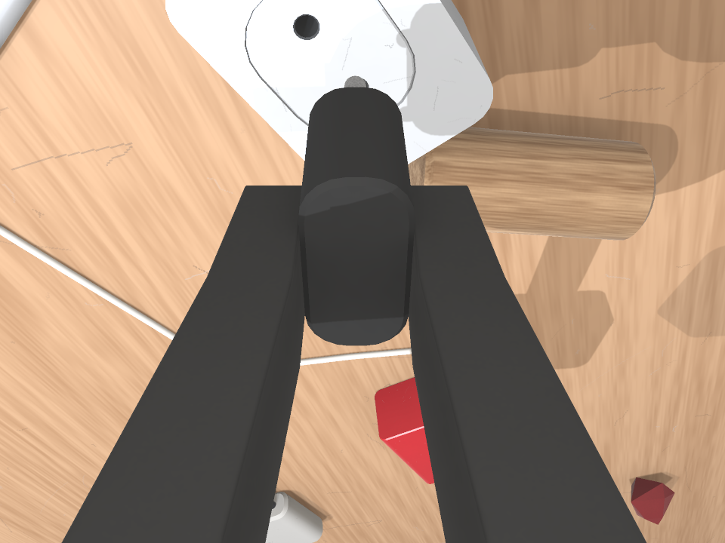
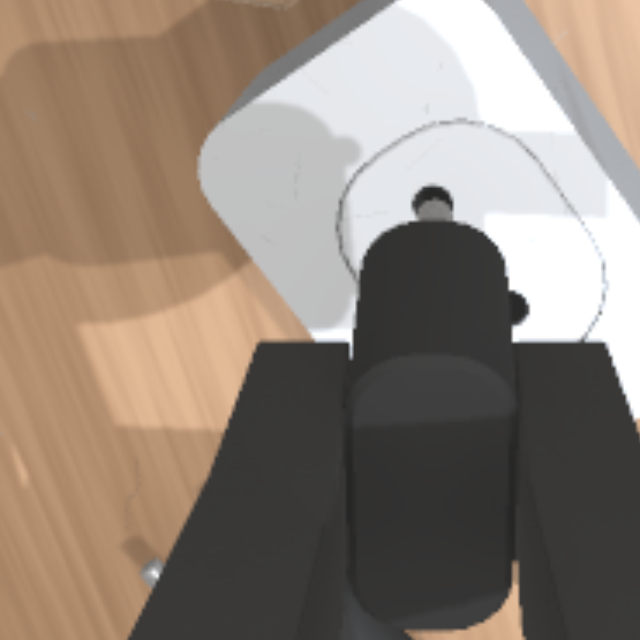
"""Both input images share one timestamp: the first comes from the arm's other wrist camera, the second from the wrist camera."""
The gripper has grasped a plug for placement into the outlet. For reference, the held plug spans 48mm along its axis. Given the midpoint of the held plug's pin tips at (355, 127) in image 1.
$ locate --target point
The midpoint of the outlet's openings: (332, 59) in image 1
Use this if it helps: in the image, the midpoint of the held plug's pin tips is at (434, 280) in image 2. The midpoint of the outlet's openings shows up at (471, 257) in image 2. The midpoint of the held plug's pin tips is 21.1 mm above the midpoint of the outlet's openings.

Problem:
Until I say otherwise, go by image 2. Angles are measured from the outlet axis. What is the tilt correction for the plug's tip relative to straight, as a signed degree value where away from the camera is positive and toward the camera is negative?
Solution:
+5°
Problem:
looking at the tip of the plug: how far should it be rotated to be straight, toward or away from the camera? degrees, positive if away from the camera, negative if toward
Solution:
+5°
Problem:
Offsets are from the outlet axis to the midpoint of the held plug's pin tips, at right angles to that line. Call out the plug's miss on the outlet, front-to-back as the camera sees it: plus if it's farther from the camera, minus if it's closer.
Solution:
-4.1 mm
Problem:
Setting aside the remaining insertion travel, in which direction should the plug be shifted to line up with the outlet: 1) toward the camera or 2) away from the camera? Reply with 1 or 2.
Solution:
2
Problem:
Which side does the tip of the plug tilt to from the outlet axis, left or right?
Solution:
left
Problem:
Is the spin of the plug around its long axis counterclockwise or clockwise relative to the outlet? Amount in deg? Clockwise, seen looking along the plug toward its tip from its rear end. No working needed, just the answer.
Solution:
clockwise, 36°
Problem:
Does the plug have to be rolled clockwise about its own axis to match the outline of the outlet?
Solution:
no
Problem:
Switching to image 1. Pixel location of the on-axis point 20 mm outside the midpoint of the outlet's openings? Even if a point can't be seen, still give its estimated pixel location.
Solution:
(337, 106)
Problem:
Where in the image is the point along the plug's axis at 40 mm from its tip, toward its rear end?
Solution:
(356, 242)
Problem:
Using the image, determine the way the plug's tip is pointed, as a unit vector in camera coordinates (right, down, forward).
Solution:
[-0.01, -0.64, 0.77]
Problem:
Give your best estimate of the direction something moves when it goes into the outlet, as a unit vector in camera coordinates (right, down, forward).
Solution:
[-0.08, -0.71, 0.70]
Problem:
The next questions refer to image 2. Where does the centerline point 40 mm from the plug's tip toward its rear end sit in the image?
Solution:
(431, 459)
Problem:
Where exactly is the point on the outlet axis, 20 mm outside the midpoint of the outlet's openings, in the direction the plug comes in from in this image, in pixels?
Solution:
(462, 312)
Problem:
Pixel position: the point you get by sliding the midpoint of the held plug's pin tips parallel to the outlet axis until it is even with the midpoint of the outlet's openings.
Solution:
(446, 225)
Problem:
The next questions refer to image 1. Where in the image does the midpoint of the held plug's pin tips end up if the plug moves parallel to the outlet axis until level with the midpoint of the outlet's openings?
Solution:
(348, 77)
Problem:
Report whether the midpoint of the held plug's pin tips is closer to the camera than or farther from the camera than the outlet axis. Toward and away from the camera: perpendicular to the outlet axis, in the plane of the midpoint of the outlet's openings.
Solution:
farther
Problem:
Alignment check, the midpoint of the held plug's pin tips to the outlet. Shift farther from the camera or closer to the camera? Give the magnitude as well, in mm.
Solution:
closer, 5.1 mm
